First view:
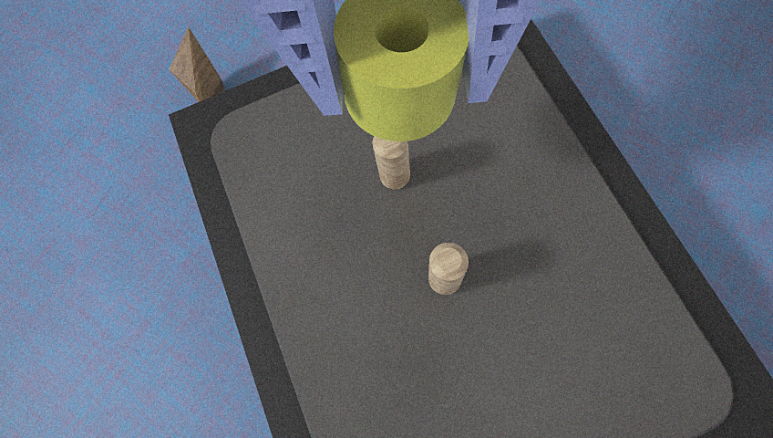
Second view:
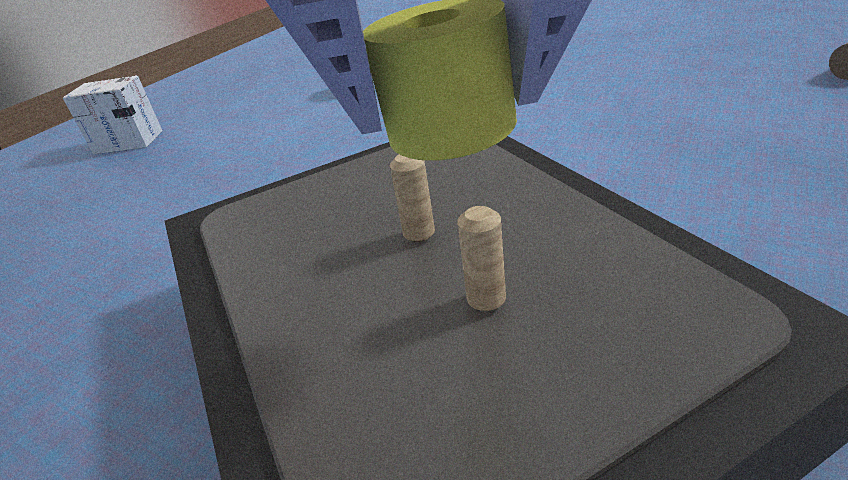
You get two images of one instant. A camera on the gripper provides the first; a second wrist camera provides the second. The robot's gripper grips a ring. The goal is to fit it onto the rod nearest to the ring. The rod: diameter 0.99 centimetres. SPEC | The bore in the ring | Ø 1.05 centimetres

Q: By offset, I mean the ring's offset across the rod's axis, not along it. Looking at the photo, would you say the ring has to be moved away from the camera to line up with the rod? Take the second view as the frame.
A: Yes

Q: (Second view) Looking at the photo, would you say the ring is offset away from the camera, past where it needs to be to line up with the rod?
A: No

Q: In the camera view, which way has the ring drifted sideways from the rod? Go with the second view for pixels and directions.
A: To the left

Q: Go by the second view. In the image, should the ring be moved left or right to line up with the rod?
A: Right

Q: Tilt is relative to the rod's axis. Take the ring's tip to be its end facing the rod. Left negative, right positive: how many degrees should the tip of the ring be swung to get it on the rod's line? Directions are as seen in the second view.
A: -4°

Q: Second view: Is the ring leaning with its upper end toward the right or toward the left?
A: Its upper end is leaning toward the left.
